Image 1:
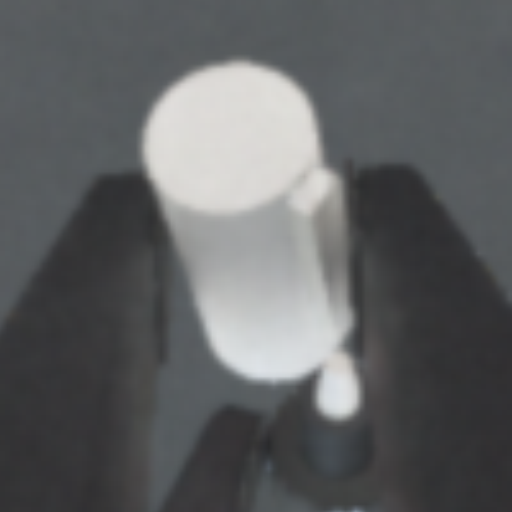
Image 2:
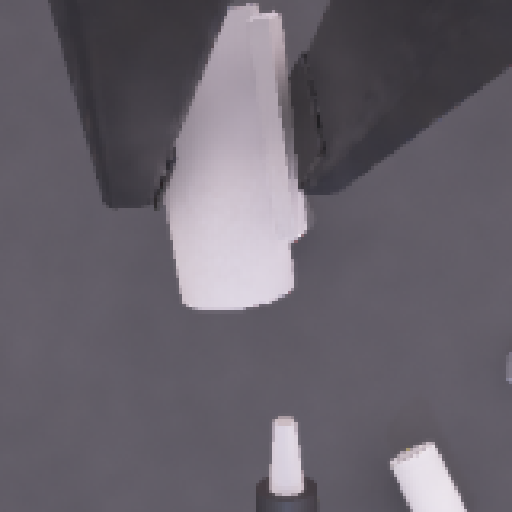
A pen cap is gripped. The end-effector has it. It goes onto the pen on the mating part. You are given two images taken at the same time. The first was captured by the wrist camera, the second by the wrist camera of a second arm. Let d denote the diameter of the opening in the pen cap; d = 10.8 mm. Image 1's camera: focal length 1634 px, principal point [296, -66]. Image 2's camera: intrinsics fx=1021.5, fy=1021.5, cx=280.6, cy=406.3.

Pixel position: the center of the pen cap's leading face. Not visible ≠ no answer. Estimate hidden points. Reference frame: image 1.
[277, 312]

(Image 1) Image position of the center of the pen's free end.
[338, 363]

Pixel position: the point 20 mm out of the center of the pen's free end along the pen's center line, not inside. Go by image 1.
[338, 291]

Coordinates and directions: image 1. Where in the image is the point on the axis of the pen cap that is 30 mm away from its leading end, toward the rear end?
[235, 160]

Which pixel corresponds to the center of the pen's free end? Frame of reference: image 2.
[284, 421]

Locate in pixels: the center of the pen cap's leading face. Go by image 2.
[238, 293]

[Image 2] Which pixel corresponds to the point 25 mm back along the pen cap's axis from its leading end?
[207, 93]

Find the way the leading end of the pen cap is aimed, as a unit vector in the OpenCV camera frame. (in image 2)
[0.13, 0.92, 0.37]

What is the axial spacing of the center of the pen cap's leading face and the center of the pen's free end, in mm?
20.0 mm

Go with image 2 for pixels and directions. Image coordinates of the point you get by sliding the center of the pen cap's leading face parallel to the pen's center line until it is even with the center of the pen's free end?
[245, 433]

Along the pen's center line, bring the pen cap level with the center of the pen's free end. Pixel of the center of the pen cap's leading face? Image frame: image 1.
[282, 384]

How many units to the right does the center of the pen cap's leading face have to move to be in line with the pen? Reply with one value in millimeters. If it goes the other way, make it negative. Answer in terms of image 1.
6.3

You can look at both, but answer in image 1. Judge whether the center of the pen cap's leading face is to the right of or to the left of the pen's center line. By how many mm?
Left, 6.3 mm

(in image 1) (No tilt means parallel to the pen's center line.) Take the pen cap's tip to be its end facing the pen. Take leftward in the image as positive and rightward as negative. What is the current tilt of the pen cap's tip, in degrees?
-5°

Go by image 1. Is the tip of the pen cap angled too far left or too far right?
Too far right

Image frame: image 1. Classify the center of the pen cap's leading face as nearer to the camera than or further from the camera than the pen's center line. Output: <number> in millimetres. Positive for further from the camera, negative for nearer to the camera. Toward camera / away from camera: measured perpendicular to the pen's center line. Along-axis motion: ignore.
-2.1

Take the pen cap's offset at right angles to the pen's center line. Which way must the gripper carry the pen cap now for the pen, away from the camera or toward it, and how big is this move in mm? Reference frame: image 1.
Away from the camera, 2.1 mm.

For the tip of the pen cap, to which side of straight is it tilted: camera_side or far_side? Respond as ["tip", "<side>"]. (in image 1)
["tip", "camera_side"]
